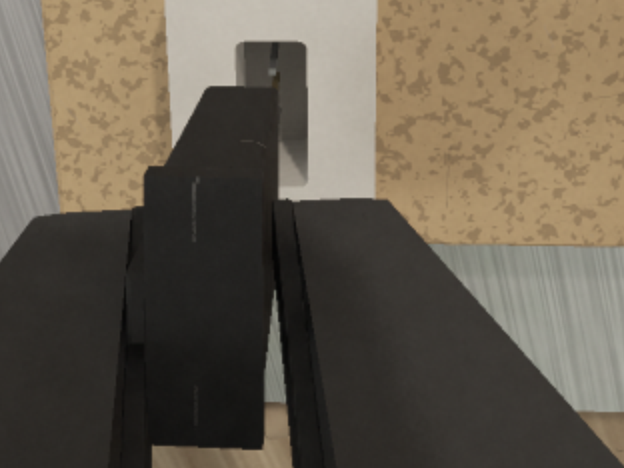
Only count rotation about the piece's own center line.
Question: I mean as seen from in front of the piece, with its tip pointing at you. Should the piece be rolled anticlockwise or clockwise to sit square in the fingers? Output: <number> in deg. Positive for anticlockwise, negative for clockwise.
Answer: -2
